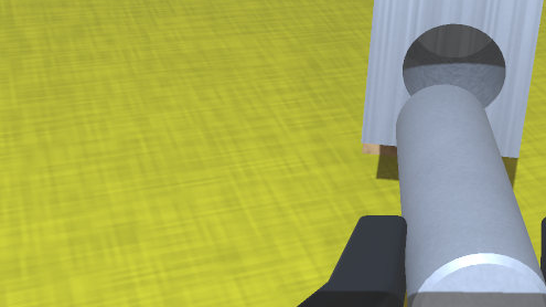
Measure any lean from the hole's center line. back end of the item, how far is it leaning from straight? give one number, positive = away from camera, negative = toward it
-9°

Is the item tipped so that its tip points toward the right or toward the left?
Its tip points toward the left.

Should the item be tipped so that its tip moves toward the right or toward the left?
Its tip should move toward the right.

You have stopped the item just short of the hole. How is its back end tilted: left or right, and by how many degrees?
Right, 5°

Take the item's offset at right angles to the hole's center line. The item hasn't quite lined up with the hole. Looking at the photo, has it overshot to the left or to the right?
It has overshot to the left.

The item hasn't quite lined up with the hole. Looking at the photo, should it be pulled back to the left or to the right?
It should be pulled back to the right.

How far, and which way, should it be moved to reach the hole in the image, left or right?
2.5 mm right

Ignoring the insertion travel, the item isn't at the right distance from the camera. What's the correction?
Bring it closer to the camera.

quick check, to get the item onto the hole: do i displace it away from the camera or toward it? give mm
toward the camera, 8.2 mm

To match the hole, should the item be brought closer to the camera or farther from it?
Closer
